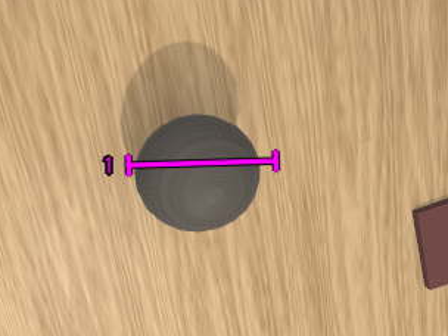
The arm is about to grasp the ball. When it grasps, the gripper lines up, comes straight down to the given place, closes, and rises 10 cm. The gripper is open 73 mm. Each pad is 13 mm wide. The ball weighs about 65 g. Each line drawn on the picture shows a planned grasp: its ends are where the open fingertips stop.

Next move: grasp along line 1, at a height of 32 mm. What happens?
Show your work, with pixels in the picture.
Open fingertips: [128, 165] and [275, 160]
Way in: clear.
The fingers overlap it by 27 mm from their tips.
Width at the pads: 56 mm
Once gripped, the pads press on it about 15° from head-on.
Weight: about 65 g
Center of mass: [195, 173], 6 mm horizontally from the middle of where it's gripped
The pads can hold that.
Answer: It's held firmly, and lifts cleanly.
